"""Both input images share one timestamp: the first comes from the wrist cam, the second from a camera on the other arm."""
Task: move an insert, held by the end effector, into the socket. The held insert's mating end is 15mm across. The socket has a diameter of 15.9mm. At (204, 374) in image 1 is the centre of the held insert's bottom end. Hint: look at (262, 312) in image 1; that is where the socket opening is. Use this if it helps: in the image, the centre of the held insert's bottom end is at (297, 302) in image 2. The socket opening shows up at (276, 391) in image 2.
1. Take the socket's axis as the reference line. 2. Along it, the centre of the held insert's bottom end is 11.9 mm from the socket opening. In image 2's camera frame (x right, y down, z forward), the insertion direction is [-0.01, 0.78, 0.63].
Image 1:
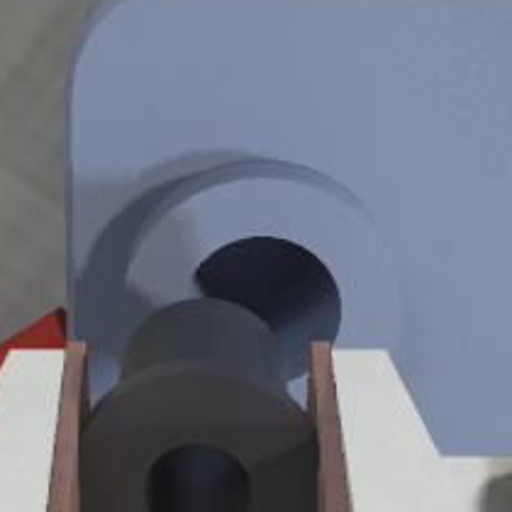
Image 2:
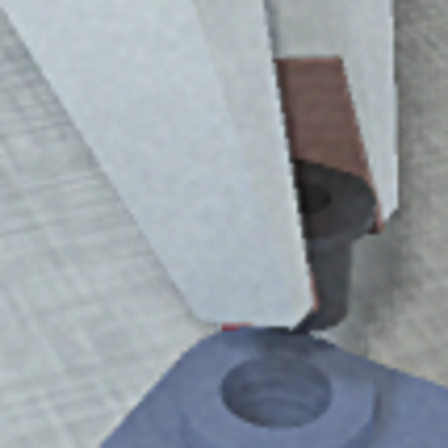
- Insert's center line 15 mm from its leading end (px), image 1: (198, 475)
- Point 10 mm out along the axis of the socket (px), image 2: (279, 336)
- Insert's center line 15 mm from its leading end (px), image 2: (300, 211)
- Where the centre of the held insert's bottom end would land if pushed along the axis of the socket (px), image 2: (293, 368)
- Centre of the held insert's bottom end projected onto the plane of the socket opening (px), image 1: (203, 315)

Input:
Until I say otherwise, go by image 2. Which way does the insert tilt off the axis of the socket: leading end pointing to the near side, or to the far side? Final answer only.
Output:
Near side

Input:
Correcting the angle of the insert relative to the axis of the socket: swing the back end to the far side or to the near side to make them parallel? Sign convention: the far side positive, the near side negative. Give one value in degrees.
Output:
-3

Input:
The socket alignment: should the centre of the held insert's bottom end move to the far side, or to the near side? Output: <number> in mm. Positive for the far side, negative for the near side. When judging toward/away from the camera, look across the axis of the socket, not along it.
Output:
-5

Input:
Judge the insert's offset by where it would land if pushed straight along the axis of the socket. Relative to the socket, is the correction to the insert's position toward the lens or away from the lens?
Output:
Toward the lens

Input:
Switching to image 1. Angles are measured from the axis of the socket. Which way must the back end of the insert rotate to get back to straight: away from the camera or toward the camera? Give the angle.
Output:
Toward the camera, 2°
